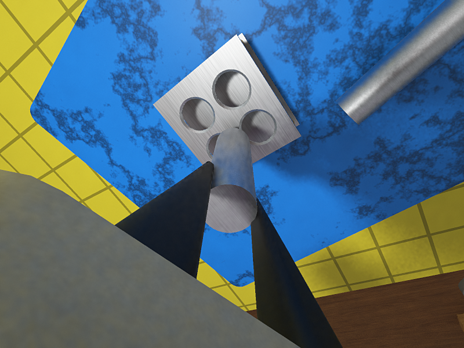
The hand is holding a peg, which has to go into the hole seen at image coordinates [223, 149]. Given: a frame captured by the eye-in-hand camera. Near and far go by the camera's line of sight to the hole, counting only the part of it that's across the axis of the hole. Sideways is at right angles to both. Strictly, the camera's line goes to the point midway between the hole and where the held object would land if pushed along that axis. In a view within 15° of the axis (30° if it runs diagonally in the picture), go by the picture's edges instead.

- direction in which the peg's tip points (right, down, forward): [0.03, -0.42, 0.91]
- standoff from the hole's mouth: 14.2 mm

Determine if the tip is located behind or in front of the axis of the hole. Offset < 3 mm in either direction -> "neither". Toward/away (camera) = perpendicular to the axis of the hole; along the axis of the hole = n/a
in front

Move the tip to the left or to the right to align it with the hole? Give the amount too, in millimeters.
left, 6.6 mm

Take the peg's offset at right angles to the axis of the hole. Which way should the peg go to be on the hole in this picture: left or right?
left
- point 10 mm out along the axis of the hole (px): (221, 153)
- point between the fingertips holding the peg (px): (232, 182)
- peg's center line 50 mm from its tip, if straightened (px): (222, 171)
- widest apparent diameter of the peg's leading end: 33 px
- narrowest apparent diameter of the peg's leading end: 32 px

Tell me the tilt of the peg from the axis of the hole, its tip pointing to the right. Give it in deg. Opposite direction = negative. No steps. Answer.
-5.6
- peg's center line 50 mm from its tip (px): (231, 166)
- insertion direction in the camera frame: [0.17, -0.50, 0.85]

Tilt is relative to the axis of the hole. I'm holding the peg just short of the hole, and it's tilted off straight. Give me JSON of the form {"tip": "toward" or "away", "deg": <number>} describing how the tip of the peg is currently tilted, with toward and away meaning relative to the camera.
{"tip": "away", "deg": 8.0}

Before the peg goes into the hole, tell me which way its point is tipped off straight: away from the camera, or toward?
Away
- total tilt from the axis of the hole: 9.8 degrees
